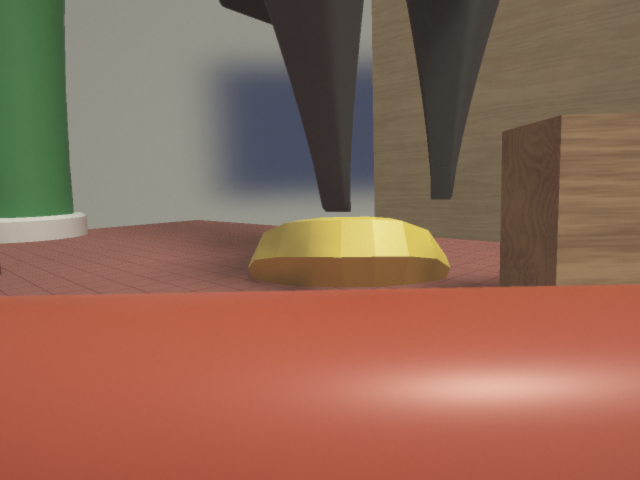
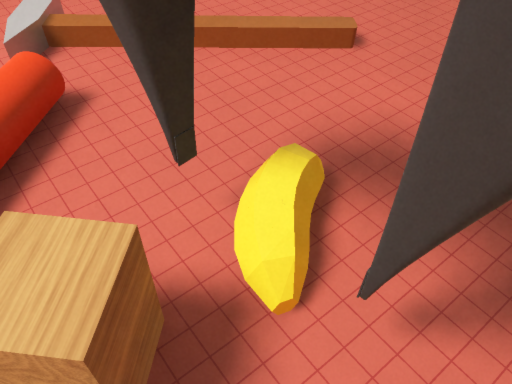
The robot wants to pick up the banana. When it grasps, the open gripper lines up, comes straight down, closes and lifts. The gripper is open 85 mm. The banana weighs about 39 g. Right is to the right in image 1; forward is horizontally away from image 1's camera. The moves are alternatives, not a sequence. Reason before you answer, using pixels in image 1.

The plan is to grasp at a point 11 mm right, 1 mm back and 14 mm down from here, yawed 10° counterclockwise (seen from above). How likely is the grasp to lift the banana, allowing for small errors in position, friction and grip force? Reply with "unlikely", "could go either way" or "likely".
Open fingertips: (395, 254) and (448, 228)
Their height above the table: 18 mm
Way in: clear.
The fingers overlap it by 6 mm from their tips.
They meet a corner or a slope.
That's too steep for friction to hold.
Answer: unlikely

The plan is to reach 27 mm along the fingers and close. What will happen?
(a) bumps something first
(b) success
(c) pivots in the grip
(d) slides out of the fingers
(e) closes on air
Open fingertips: (340, 290) and (440, 255)
Their height above the table: 6 mm
Way in: clear.
The fingers overlap it by 21 mm from their tips.
Width at the pads: 41 mm
Once gripped, the pads press on it head-on.
Weight: about 39 g
Center of mass: (344, 252), 23 mm horizontally from the middle of where it's gripped
The pads can hold that.
Answer: b

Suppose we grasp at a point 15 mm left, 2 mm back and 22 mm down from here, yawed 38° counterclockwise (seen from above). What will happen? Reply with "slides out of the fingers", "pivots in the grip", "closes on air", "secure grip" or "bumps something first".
Open fingertips: (354, 246) and (377, 282)
Their height above the table: 11 mm
Way in: clear.
The fingers overlap it by 17 mm from their tips.
Width at the pads: 31 mm
Once gripped, the pads press on it head-on.
Weight: about 39 g
Center of mass: (344, 252), 10 mm horizontally from the middle of where it's gripped
The pads can hold that.
Answer: secure grip

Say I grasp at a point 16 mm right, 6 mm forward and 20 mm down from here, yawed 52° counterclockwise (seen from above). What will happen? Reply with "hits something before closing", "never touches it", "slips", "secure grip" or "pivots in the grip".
Open fingertips: (392, 238) and (495, 266)
Their height above the table: 13 mm
Way in: a finger hits the stepped block at (502, 132).
Answer: hits something before closing
